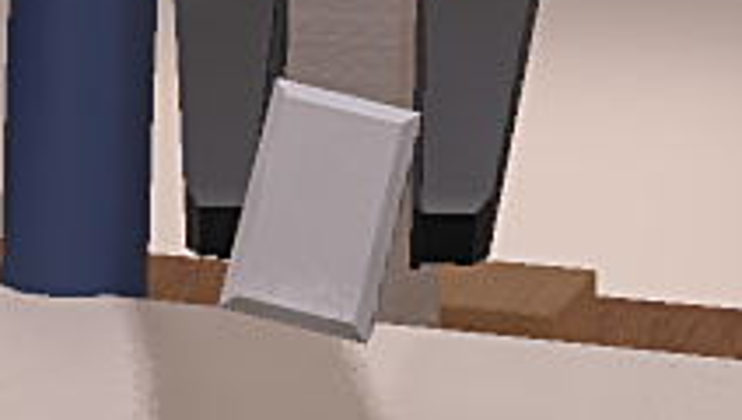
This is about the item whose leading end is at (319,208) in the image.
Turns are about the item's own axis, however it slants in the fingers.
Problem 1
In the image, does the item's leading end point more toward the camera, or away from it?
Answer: Toward
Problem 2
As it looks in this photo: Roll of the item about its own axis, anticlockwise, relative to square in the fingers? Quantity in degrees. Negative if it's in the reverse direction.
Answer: -12
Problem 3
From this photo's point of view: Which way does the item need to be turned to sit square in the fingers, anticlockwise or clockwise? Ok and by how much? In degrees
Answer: Anticlockwise, 12°
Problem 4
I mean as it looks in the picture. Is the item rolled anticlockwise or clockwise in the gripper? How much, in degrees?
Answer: Clockwise, 12°
